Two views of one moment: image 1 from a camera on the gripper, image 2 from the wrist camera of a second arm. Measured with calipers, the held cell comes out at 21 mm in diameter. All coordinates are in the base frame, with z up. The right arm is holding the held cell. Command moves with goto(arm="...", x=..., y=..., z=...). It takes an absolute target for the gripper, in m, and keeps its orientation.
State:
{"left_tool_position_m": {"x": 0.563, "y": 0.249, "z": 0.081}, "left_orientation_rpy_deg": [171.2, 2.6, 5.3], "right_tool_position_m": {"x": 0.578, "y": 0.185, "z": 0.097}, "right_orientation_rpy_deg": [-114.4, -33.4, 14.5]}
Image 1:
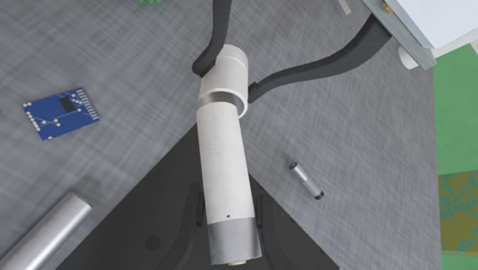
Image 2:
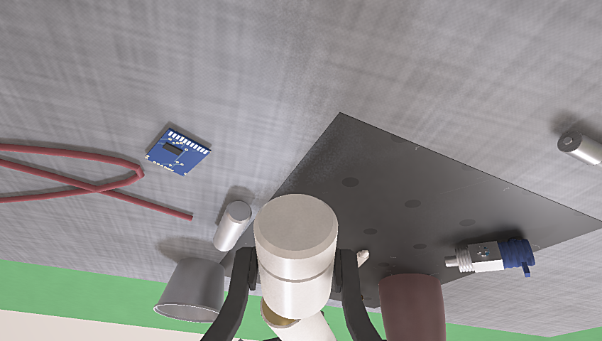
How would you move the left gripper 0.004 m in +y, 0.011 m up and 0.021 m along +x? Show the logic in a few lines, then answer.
Now at {"x": 0.563, "y": 0.249, "z": 0.081}
Move by {"x": 0.021, "y": 0.004, "z": 0.011}
x: 0.563 + 0.021 = 0.584
y: 0.249 + 0.004 = 0.253
z: 0.081 + 0.011 = 0.092
So: goto(arm="left", x=0.584, y=0.253, z=0.092)
